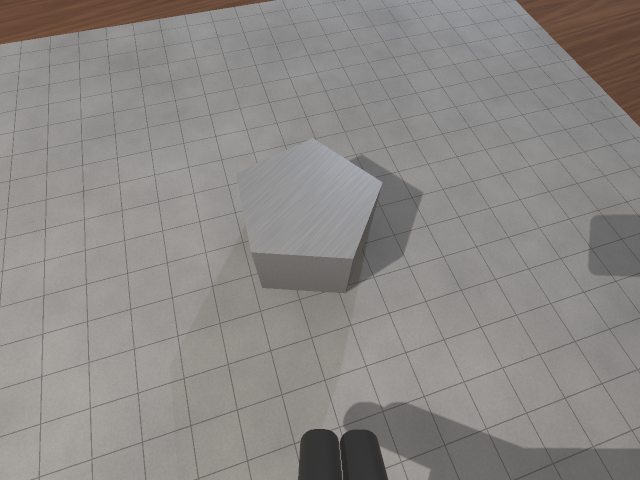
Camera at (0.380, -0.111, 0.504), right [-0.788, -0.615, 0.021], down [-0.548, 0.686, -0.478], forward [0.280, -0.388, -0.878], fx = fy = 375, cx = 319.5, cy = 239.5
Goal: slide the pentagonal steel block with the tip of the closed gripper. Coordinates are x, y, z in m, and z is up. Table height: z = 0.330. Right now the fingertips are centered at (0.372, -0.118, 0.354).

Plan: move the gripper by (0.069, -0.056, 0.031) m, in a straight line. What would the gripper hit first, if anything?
Nothing

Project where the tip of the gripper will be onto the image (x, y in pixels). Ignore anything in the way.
(288, 190)

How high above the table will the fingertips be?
0.055 m

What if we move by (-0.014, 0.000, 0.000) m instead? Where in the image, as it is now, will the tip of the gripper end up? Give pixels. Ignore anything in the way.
(371, 470)

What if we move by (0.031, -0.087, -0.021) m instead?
(388, 249)
